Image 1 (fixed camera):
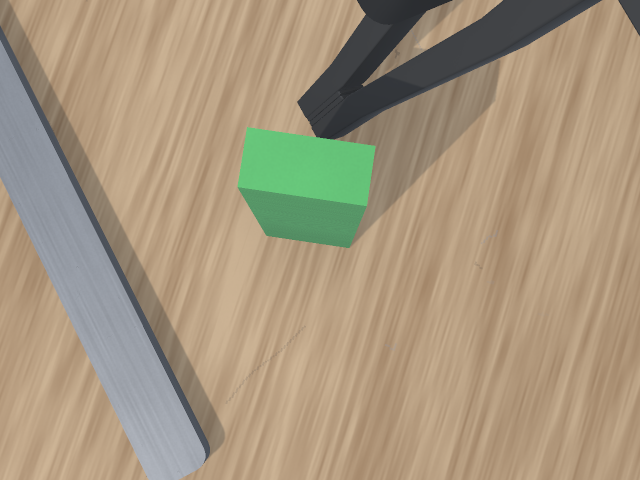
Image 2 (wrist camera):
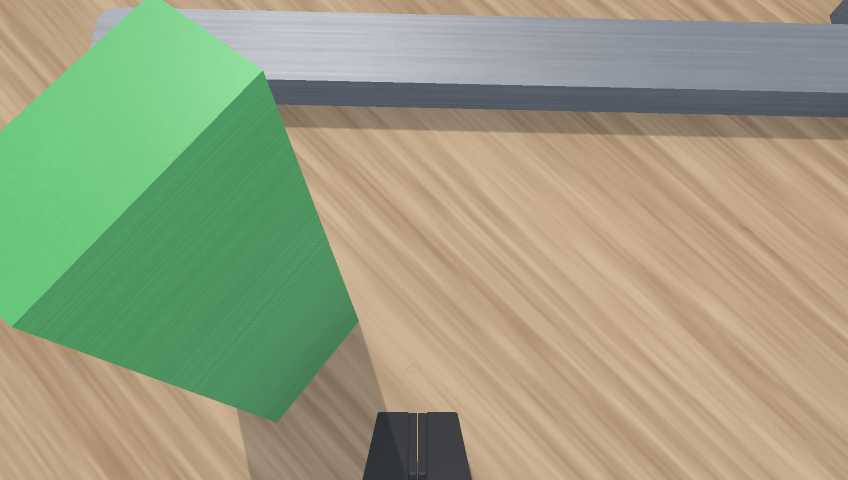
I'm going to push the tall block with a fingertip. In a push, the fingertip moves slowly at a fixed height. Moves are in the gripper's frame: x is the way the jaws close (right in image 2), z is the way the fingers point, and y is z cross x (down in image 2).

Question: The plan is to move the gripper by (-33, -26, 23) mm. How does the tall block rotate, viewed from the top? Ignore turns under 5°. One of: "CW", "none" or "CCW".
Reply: CCW
